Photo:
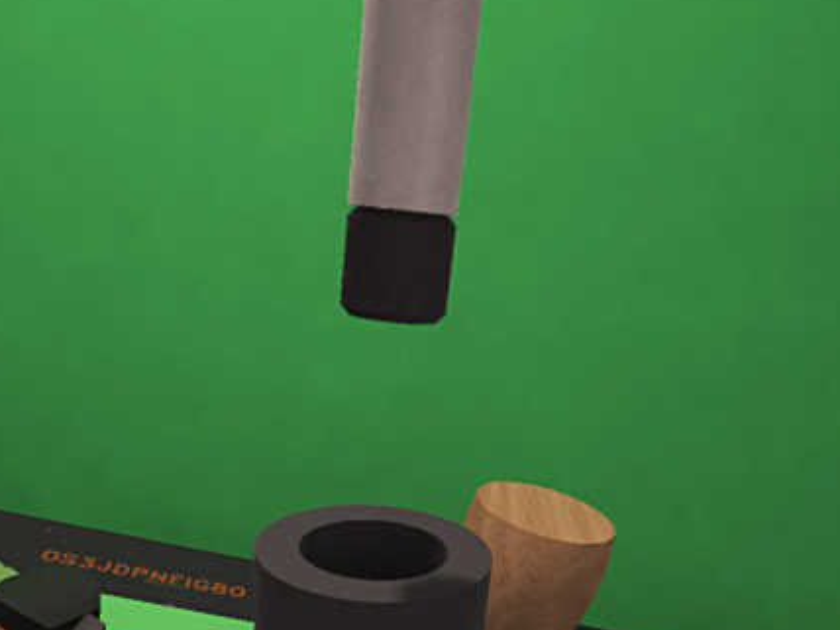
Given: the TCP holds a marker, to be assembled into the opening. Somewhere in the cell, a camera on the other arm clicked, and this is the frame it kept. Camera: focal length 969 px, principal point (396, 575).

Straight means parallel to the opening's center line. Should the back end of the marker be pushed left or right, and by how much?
Left, 2°
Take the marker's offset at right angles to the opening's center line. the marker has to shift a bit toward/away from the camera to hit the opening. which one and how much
away, 2.2 mm
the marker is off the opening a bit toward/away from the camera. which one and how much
toward, 2.2 mm
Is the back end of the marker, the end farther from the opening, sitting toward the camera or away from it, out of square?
Away from it
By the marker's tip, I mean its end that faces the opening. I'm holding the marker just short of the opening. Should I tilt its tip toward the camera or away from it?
Away from the camera.
